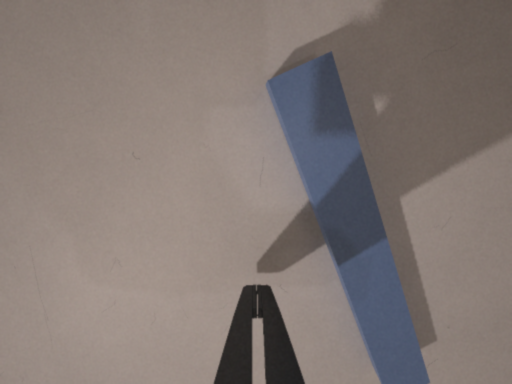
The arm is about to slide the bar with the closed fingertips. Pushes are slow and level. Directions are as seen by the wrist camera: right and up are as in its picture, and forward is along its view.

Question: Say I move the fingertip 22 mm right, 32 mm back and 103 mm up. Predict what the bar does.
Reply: It slides, and turns clockwise by about 15° (seen from above).

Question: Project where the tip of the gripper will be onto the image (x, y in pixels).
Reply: (318, 34)
